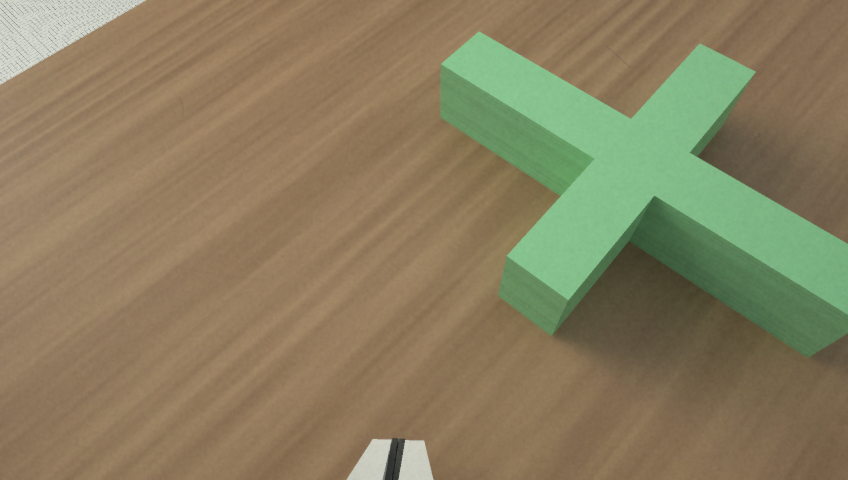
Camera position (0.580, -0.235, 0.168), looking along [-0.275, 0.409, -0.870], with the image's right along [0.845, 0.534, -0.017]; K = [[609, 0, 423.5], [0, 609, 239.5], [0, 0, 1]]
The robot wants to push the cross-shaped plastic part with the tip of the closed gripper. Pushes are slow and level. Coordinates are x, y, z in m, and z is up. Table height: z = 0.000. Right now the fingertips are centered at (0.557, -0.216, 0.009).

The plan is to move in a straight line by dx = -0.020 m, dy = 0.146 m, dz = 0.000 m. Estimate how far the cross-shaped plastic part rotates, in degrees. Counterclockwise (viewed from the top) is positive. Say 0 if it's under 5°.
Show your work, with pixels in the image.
The push goes from (398, 453) to (577, 63).
In the image, it goes mostly up.
The center of mass is at (629, 181). Projected to the push's height, it's at (626, 189).
The push's line passes left of the center of mass.
Pushing up, left of the center of mass, turns it clockwise.
Answer: -59

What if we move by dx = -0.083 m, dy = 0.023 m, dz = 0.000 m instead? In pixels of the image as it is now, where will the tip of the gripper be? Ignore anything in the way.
(214, 234)

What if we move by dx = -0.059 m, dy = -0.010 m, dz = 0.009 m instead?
(185, 354)
